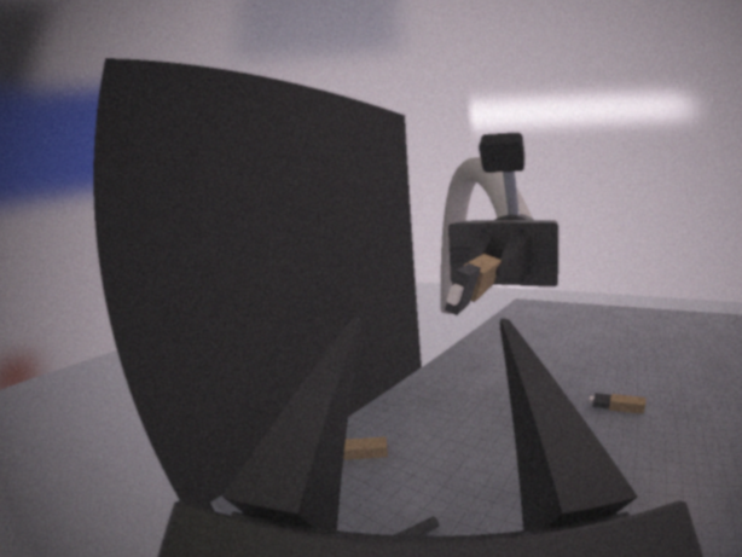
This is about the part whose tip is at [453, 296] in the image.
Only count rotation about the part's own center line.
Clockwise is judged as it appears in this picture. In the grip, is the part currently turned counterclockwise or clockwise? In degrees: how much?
19° clockwise
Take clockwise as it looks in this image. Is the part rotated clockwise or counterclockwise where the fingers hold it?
Clockwise
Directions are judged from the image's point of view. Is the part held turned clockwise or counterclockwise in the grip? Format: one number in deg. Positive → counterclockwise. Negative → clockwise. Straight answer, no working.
-19
